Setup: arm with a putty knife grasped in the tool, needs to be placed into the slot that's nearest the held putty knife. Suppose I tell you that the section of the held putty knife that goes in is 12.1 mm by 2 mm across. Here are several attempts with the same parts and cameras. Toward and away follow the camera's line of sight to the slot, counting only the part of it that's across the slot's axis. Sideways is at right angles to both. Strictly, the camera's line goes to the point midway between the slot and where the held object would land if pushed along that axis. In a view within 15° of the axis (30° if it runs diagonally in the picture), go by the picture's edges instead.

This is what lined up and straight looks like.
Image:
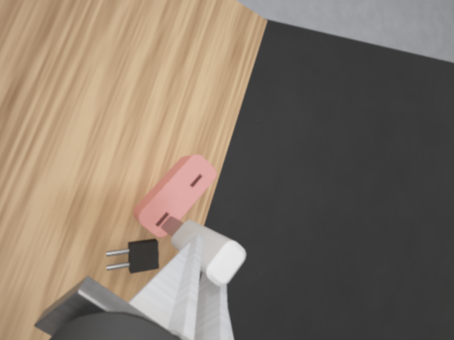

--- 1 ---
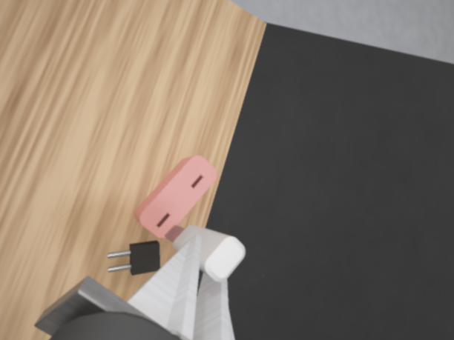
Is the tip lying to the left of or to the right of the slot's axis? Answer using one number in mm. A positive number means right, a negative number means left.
2.5

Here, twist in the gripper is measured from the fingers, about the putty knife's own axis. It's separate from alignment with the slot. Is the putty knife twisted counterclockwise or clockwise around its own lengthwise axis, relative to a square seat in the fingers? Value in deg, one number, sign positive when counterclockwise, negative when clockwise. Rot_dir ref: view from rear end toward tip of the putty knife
-4

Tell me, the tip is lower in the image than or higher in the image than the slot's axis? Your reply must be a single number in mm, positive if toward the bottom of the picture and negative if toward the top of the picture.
7.0

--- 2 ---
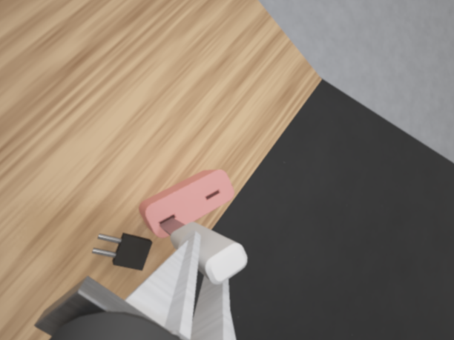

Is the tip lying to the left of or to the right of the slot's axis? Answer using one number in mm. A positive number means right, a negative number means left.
-1.8

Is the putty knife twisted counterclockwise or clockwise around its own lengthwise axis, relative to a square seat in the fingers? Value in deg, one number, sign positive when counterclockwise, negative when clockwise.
-22

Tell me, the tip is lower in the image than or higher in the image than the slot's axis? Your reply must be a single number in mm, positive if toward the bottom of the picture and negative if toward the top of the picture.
1.0

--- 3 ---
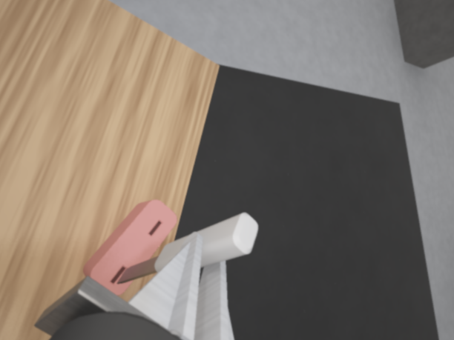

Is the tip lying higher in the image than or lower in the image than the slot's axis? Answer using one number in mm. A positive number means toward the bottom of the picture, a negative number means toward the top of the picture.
-0.1

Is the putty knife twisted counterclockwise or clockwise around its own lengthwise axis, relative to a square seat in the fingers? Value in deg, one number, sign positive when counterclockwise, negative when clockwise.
0

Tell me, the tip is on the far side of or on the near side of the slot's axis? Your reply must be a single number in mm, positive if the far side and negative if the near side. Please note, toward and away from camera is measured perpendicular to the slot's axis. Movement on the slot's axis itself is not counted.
-2.2

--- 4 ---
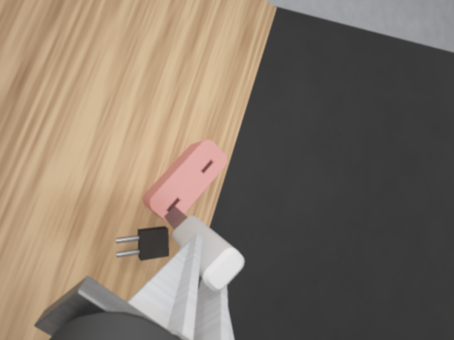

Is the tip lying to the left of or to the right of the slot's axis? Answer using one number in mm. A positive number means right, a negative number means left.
-3.9

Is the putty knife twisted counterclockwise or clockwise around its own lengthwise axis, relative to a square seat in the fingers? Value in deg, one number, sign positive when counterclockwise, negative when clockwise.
-5

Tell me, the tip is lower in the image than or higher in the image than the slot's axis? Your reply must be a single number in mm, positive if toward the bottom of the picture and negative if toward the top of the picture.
4.4

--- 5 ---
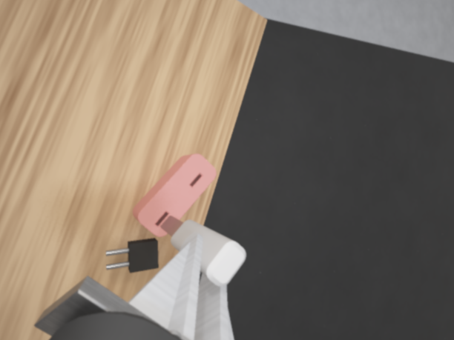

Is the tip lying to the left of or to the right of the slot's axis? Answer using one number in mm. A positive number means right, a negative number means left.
0.0

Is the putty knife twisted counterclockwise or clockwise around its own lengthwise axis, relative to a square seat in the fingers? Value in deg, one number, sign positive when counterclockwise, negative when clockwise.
0

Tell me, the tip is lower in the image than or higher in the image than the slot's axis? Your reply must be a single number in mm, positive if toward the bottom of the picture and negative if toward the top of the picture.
0.0

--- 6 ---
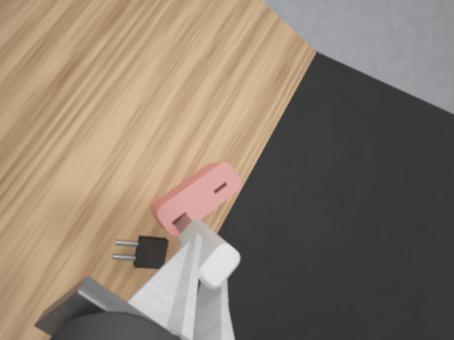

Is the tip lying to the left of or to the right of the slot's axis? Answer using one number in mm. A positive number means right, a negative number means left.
-0.3

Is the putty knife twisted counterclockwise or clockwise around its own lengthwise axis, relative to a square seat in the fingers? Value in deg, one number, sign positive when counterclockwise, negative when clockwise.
0

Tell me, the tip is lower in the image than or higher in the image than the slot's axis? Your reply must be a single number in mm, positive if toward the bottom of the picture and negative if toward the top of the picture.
0.0

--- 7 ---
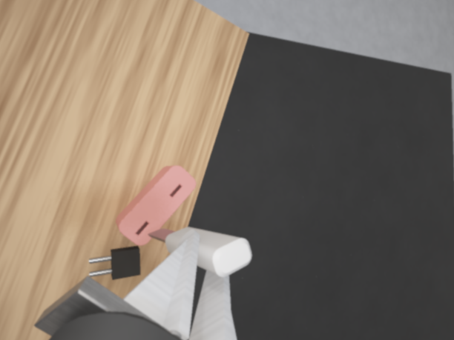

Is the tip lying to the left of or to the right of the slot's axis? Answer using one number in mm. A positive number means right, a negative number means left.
4.3

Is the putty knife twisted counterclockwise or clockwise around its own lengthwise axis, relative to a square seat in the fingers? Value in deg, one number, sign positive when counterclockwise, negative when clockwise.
-32

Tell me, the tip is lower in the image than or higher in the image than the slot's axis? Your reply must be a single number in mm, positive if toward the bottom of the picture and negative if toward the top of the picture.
-2.7
